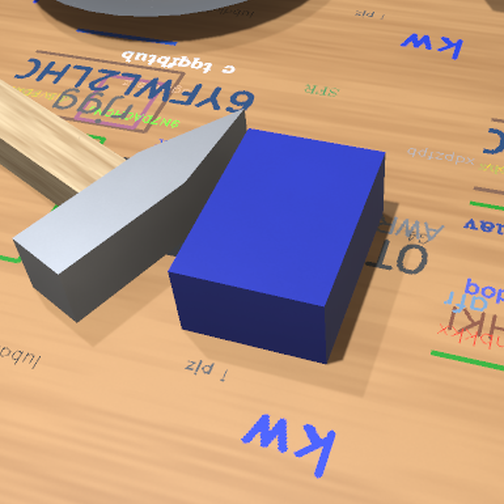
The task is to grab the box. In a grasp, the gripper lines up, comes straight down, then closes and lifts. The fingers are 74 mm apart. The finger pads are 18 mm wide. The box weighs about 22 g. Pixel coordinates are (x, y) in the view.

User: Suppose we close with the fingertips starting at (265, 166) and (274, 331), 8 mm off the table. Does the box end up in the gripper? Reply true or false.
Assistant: false
